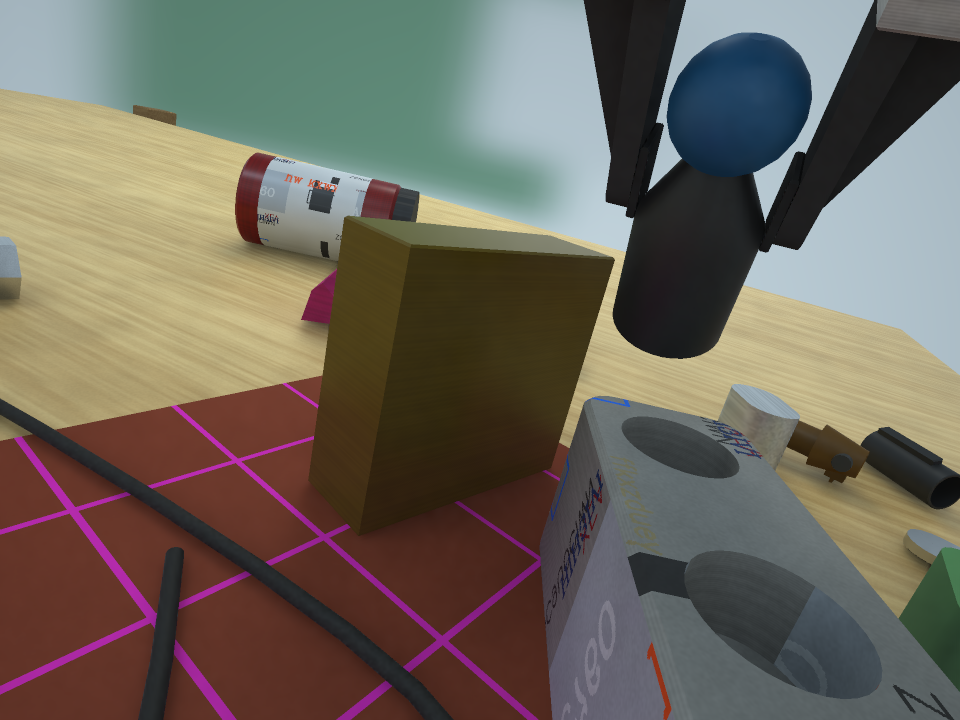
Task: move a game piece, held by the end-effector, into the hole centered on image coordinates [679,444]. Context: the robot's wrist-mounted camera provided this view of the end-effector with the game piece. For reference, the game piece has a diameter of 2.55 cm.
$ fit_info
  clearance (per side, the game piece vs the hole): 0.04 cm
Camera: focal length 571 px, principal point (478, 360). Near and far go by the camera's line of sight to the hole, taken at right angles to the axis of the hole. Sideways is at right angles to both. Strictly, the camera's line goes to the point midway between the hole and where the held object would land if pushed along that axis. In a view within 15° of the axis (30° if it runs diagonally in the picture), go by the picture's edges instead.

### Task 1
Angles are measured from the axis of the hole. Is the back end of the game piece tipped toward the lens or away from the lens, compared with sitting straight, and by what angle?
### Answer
Toward the lens, 30°
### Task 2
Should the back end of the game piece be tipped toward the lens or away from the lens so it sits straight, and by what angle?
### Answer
Away from the lens, 30°
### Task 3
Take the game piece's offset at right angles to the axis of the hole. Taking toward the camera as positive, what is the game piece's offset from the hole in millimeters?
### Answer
-15.1 mm
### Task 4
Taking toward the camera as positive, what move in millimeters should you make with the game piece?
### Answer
15.1 mm
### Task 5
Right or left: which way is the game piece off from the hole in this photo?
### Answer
It's off to the left.
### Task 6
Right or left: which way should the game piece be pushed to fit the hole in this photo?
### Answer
It should be pushed to the right.
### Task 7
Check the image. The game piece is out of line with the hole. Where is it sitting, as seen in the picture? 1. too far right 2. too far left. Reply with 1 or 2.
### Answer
2
